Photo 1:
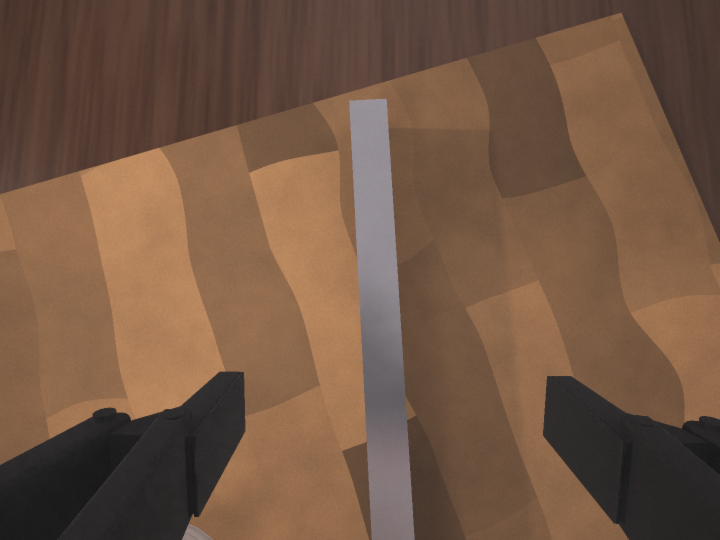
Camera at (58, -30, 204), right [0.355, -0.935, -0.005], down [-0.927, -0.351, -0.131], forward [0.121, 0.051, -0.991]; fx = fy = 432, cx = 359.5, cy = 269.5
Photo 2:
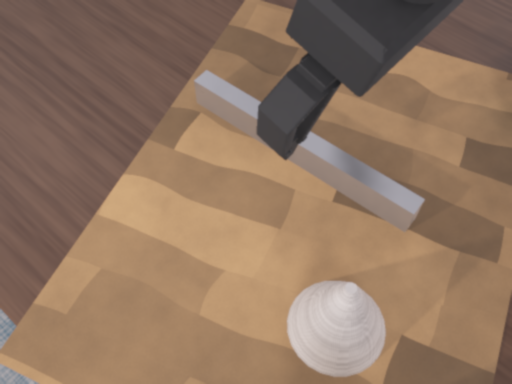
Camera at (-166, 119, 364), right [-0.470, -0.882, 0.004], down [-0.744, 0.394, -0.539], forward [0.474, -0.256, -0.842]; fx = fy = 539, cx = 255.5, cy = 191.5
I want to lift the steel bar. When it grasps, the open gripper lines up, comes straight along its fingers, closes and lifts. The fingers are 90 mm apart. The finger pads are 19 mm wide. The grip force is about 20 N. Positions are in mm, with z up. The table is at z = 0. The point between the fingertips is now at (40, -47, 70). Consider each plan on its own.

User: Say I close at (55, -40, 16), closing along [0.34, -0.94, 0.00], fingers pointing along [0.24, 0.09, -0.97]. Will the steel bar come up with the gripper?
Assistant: Yes

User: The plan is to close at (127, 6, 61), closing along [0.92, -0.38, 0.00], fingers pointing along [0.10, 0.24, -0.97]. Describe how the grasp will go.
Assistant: The fingers miss it, and close on air.

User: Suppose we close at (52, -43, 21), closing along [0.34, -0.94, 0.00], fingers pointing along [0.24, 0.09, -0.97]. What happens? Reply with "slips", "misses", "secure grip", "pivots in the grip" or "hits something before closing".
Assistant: secure grip

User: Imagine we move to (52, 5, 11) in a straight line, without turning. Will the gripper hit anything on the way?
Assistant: Yes

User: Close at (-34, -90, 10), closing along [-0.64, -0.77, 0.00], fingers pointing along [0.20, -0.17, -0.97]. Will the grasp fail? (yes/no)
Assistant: yes

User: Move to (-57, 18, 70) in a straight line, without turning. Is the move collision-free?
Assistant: Yes
